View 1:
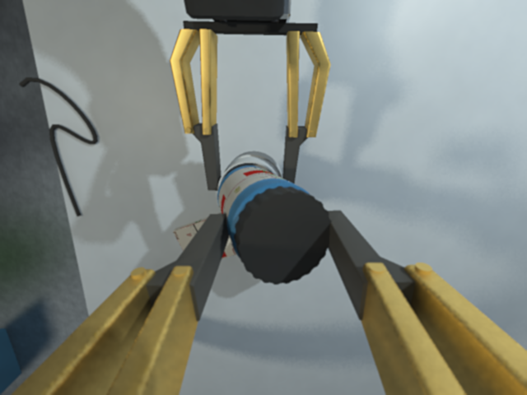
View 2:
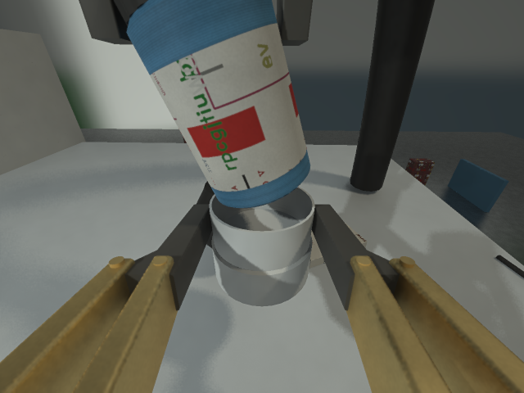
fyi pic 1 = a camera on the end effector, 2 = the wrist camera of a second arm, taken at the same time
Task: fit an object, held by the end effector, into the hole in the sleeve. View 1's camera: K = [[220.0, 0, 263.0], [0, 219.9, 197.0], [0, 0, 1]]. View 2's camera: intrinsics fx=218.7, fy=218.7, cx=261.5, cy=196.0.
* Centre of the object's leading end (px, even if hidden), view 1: (248, 195)
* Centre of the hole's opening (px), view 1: (250, 193)
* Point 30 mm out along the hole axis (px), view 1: (246, 206)
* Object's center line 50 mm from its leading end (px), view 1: (265, 215)
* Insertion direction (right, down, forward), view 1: [0.03, -0.34, 0.94]
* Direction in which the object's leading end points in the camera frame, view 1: [-0.29, -0.26, 0.92]
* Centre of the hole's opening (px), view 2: (261, 200)
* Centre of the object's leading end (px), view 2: (262, 179)
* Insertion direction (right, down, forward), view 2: [0.00, 0.88, 0.48]
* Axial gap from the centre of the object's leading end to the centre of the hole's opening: 15.0 mm
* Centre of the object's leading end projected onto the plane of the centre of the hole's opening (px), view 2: (262, 203)
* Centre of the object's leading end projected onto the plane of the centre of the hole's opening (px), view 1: (249, 190)
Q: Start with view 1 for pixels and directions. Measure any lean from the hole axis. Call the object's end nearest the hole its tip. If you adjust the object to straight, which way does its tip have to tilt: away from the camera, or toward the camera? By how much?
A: Toward the camera, 10 degrees
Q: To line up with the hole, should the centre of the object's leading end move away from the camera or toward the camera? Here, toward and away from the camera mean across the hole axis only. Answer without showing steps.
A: Away
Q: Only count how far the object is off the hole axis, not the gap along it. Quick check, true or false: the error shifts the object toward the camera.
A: True
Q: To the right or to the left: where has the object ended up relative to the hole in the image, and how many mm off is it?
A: To the left, 1.2 mm
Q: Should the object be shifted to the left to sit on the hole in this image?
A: No
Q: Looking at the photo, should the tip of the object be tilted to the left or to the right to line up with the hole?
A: To the right.
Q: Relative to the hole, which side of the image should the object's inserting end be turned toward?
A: Right
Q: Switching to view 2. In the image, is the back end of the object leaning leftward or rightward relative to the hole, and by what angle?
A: Leftward, 19°
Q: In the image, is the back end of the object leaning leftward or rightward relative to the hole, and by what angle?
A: Leftward, 19°
